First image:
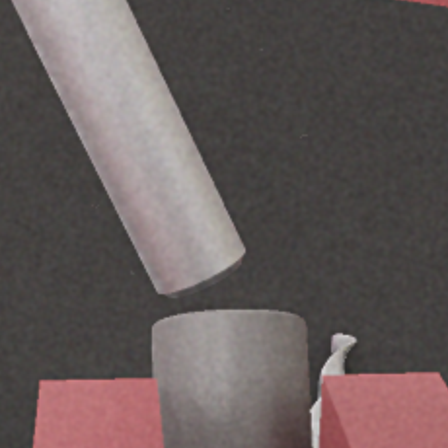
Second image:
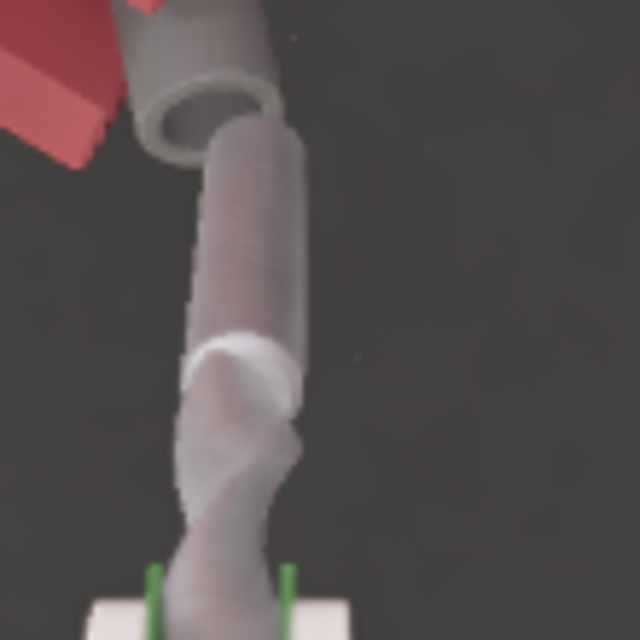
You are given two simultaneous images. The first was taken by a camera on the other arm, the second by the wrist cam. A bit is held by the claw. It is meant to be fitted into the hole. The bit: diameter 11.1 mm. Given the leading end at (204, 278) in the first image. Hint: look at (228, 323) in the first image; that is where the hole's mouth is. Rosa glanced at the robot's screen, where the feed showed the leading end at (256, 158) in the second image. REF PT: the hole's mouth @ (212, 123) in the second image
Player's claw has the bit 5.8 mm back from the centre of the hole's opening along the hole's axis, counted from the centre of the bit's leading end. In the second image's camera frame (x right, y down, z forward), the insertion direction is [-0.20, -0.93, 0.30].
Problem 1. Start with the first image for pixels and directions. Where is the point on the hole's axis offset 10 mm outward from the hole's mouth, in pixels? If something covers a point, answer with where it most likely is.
(224, 235)
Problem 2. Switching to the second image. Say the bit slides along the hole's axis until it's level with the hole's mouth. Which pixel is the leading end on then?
(246, 114)
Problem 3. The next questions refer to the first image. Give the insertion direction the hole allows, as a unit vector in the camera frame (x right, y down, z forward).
[0.02, 0.98, -0.22]
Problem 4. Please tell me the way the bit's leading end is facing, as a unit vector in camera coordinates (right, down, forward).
[0.44, 0.88, 0.18]
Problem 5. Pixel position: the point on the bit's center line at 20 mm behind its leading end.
(127, 120)
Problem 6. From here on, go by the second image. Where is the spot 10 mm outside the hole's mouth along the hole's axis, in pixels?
(229, 200)
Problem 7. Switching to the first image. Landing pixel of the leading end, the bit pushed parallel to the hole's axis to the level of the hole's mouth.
(206, 328)
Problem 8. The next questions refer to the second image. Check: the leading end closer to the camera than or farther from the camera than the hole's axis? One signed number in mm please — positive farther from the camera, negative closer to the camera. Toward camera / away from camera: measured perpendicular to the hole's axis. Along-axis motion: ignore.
-0.3
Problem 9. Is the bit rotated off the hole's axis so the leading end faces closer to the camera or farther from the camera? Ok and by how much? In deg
34° farther
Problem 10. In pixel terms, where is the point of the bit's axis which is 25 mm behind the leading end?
(250, 265)
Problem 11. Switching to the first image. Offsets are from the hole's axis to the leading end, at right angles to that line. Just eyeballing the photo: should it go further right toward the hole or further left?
It should go further right.
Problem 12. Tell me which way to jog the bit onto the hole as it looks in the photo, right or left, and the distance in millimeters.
Right, 2.4 millimeters
